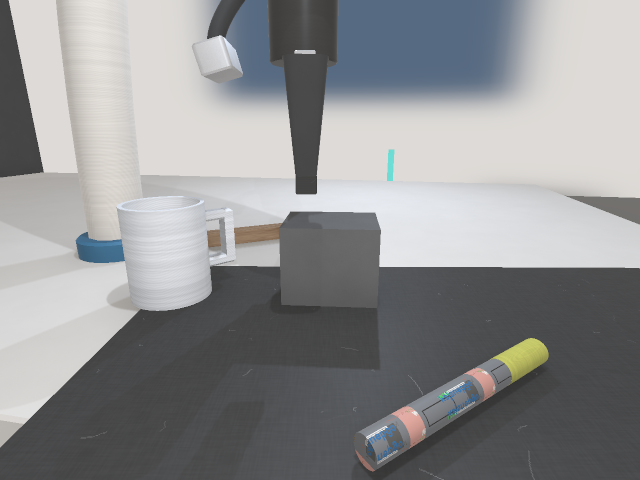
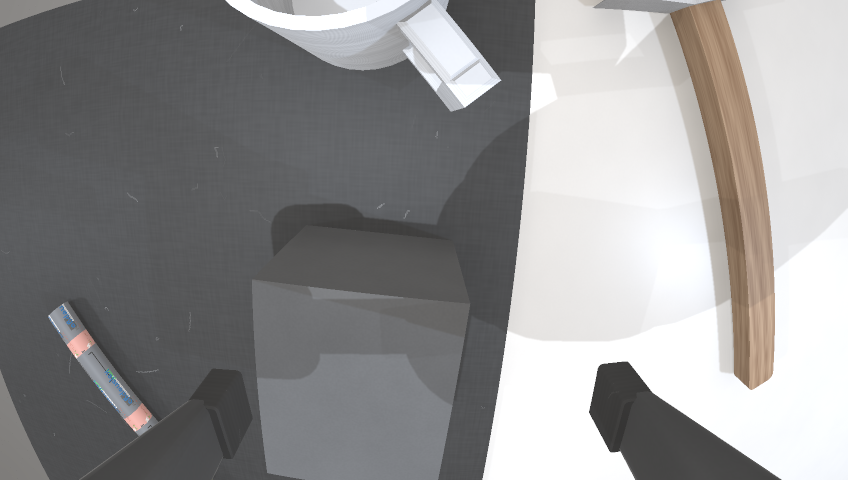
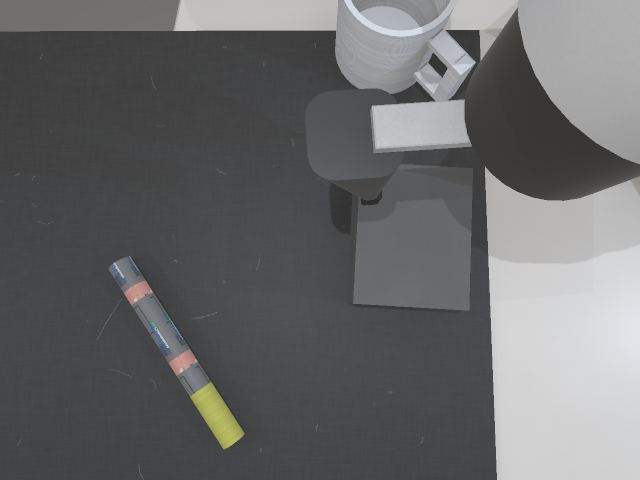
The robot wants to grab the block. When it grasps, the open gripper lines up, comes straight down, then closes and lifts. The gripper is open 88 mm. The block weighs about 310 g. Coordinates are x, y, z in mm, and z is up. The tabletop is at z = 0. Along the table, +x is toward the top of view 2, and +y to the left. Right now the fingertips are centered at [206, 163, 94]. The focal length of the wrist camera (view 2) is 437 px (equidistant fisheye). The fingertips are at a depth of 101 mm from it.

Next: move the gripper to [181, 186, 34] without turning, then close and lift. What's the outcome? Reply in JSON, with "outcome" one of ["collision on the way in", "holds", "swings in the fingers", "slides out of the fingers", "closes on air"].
{"outcome": "holds"}

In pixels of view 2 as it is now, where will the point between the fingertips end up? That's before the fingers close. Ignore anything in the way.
[362, 360]
